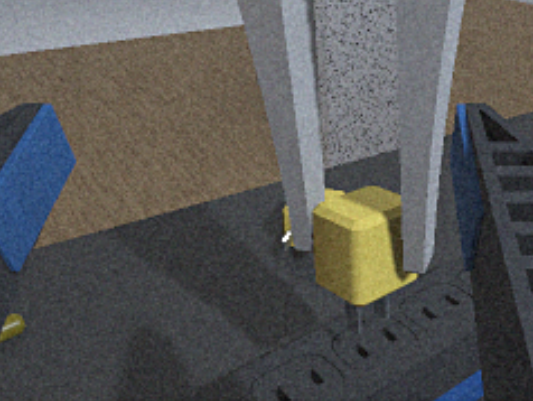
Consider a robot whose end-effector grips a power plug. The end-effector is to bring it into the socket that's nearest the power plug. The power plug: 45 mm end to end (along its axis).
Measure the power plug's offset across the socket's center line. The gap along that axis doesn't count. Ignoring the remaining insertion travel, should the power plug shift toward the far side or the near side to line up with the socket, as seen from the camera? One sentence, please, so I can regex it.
It should shift toward the far side.
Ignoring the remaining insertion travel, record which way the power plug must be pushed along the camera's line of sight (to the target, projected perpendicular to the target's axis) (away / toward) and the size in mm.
Away, 1.9 mm
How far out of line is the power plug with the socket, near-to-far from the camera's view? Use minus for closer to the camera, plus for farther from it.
-1.9 mm
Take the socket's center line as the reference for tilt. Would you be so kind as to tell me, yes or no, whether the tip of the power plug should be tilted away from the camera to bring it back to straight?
Yes
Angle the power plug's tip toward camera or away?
away
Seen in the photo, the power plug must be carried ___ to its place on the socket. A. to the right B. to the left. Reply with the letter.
A
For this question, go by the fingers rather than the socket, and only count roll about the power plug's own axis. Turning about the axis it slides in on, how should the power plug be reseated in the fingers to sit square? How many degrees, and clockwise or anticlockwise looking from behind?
28 degrees anticlockwise
